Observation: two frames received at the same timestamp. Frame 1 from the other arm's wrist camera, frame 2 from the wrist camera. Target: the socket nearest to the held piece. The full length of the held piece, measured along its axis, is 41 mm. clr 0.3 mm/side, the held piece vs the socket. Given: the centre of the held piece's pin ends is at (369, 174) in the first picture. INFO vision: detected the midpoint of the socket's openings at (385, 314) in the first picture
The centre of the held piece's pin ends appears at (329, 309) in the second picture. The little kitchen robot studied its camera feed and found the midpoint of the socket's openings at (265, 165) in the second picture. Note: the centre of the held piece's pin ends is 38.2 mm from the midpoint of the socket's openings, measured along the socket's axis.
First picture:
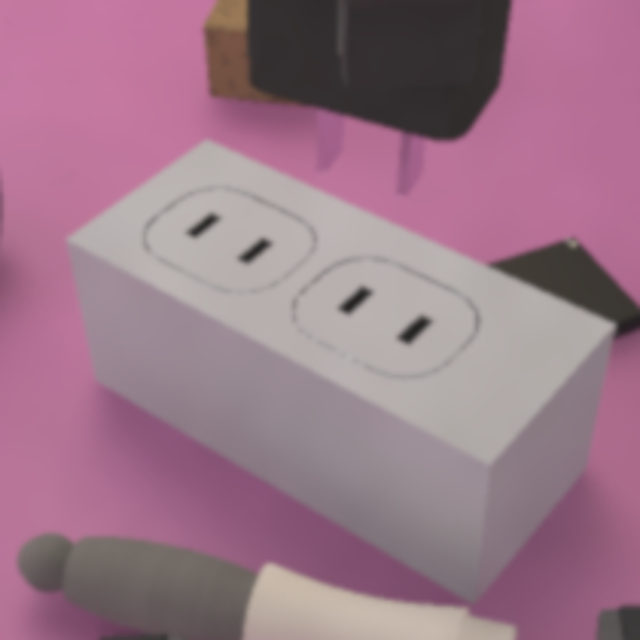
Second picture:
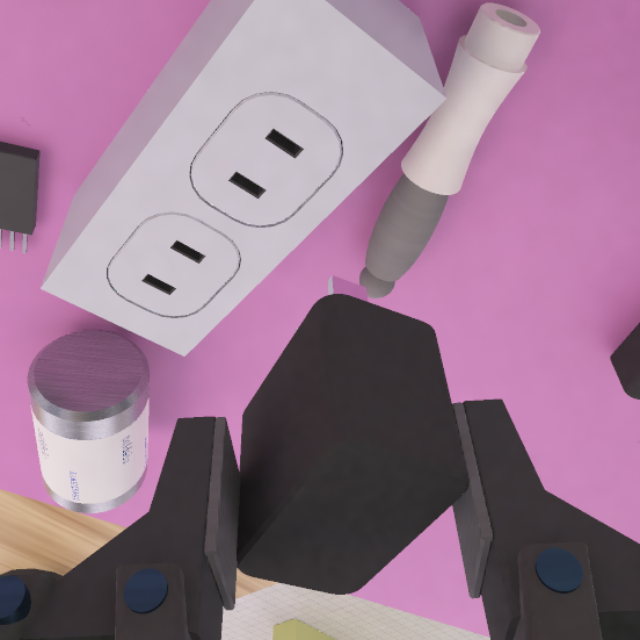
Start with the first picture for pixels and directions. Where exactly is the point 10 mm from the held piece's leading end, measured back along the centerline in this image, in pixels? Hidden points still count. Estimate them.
(372, 115)

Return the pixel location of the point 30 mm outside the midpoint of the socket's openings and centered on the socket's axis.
(388, 173)

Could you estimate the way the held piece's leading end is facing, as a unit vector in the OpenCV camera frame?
[-0.02, 0.69, 0.72]

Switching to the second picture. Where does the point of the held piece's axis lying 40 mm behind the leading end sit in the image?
(344, 525)

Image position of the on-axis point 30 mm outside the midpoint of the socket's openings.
(262, 262)

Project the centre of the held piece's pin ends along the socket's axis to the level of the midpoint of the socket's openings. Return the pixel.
(320, 178)

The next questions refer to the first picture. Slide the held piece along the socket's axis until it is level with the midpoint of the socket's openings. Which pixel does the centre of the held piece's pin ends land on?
(367, 360)

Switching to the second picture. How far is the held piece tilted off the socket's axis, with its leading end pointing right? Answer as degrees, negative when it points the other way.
0

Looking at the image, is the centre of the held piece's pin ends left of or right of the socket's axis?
Right

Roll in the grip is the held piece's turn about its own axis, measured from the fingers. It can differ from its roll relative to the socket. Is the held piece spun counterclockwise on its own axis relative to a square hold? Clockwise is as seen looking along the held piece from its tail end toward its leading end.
No

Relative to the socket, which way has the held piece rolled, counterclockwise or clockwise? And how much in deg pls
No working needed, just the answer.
Counterclockwise, 13°

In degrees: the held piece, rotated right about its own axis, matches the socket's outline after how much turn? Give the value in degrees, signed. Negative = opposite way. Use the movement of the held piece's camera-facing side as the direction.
13

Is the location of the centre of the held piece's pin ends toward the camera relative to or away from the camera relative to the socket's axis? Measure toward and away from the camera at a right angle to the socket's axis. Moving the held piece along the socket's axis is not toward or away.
Away

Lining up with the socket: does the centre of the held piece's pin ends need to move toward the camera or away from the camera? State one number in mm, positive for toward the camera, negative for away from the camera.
3.6

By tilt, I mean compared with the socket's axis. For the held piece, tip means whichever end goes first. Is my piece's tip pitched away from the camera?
Yes.

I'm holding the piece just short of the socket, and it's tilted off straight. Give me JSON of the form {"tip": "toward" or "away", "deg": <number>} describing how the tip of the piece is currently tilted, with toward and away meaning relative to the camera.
{"tip": "away", "deg": 2}

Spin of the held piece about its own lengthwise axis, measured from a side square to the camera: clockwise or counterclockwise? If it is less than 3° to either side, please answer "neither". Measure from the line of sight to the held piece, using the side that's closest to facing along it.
Clockwise
